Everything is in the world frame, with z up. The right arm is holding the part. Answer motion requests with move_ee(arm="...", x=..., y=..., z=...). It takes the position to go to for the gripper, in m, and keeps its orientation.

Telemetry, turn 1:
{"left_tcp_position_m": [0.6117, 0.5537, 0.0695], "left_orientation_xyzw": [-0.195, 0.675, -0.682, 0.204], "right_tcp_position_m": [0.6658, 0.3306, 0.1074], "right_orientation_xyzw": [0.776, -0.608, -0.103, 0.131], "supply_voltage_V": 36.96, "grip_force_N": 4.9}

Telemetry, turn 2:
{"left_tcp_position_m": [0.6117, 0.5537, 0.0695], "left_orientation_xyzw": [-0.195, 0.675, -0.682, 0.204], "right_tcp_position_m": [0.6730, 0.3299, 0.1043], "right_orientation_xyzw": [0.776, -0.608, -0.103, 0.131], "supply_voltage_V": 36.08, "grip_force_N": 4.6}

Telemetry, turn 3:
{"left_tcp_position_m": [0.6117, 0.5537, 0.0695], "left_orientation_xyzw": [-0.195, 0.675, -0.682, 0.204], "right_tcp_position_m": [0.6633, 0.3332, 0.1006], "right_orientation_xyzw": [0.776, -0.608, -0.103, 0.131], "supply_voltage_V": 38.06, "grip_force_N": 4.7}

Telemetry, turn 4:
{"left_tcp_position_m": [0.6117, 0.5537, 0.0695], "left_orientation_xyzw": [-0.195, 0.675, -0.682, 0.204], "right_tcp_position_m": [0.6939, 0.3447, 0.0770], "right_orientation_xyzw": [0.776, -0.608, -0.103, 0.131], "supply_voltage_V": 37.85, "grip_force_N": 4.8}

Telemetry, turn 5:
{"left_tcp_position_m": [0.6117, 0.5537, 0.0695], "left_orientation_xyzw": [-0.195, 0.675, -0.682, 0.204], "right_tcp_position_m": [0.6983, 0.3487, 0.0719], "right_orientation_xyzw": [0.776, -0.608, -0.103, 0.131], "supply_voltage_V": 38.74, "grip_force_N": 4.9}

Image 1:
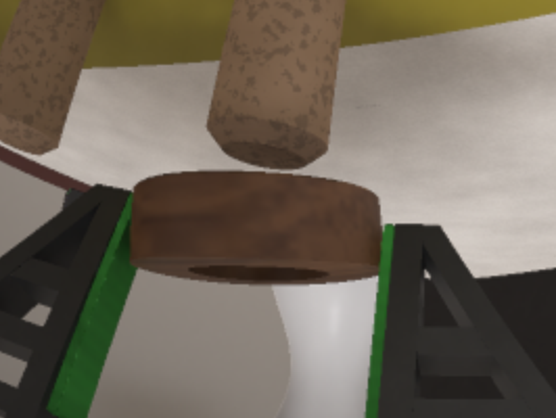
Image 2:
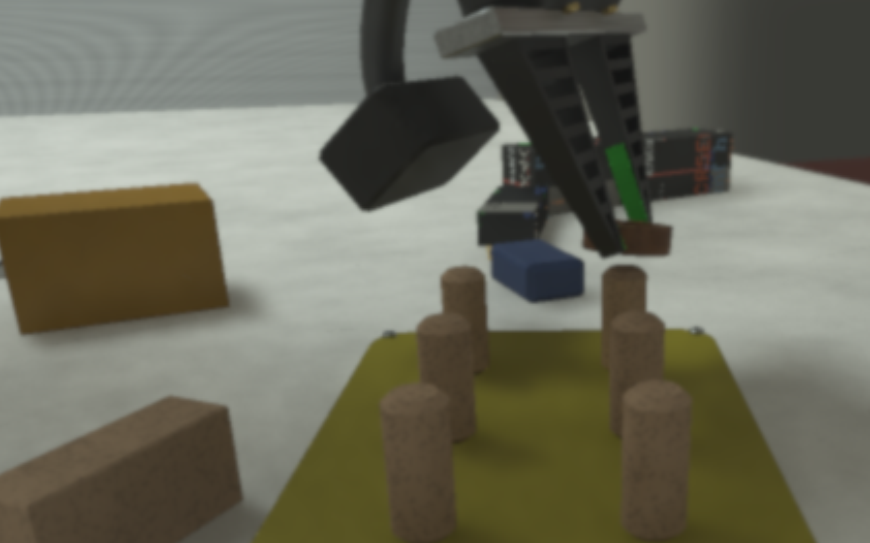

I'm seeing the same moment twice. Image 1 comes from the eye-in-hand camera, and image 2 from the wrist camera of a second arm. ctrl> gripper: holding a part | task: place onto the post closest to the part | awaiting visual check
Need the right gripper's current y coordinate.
0.3487

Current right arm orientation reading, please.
[0.776, -0.608, -0.103, 0.131]
